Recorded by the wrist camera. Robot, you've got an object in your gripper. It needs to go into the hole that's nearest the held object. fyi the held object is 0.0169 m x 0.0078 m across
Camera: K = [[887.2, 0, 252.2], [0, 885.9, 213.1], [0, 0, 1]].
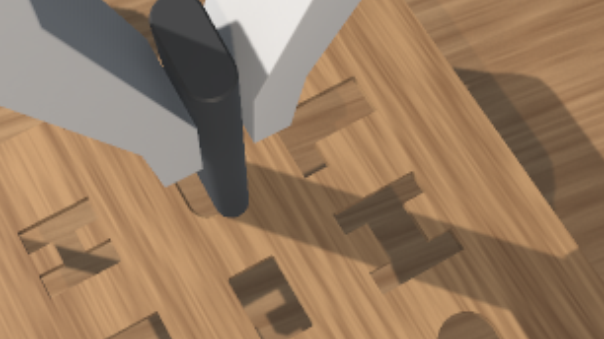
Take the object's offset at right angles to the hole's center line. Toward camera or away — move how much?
2 mm away from the camera.
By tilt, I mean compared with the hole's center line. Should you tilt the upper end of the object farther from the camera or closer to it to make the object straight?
farther
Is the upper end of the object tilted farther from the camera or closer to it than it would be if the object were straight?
closer
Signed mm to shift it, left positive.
5 mm
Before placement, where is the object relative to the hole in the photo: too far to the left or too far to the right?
It's too far to the right.
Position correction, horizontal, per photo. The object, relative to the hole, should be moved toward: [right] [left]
Left
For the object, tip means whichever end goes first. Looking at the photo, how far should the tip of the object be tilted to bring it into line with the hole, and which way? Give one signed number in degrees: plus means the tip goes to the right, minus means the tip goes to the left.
-2°
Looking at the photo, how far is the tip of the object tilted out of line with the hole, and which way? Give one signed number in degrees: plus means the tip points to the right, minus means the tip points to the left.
2°
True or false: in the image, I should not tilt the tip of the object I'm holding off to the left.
False
